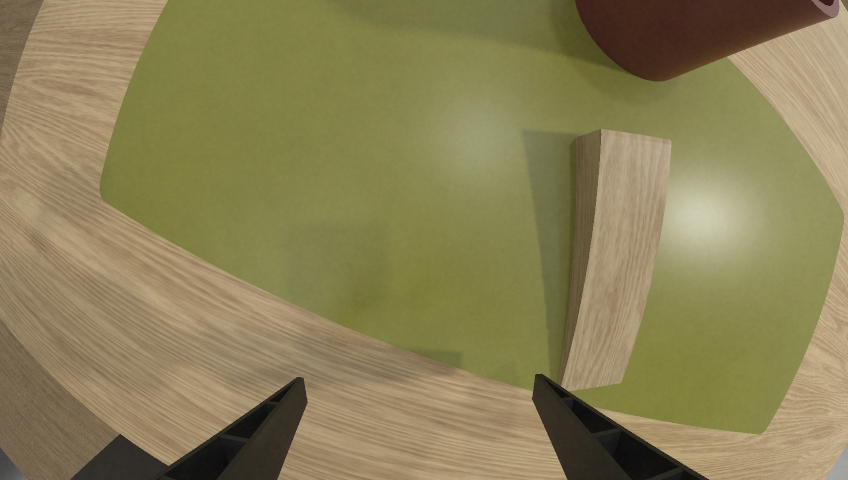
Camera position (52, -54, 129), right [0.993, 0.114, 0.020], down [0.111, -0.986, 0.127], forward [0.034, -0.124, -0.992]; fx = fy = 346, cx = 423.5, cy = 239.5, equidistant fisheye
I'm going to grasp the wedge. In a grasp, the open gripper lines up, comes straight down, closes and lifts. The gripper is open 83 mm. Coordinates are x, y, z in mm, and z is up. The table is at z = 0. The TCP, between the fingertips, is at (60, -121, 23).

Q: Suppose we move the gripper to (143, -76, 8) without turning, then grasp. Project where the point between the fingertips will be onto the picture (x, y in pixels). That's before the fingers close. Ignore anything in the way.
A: (630, 281)

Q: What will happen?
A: It's held firmly, and lifts cleanly.

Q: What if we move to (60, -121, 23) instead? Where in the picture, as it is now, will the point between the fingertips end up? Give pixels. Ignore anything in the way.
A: (419, 393)

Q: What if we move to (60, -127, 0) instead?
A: (417, 377)
